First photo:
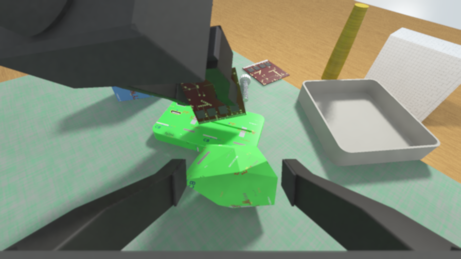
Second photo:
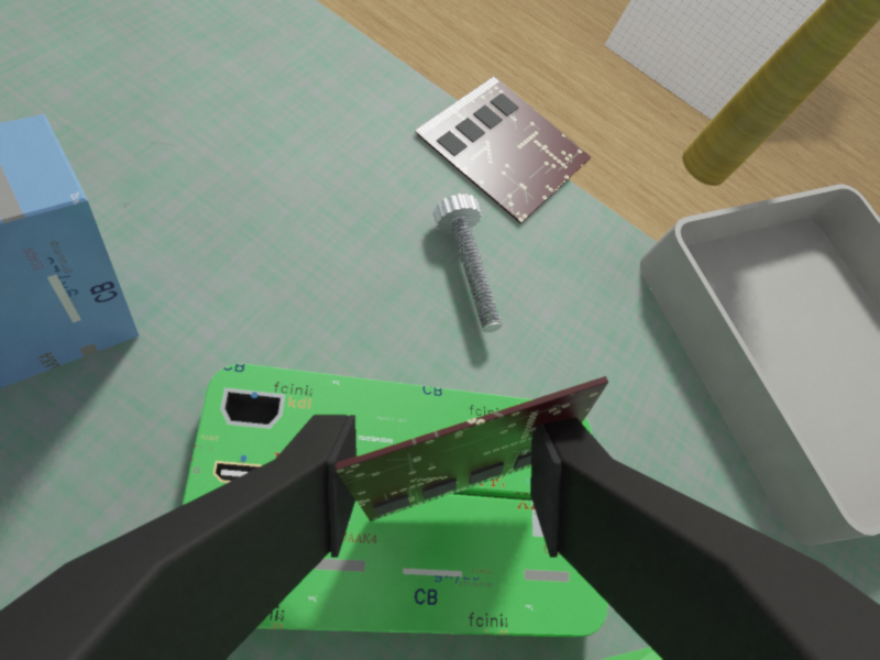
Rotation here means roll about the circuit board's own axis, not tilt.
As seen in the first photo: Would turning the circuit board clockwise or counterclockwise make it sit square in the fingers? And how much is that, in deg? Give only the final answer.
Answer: 18.5° clockwise
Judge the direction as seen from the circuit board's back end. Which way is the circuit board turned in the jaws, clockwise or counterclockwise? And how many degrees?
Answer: 18.5° counterclockwise
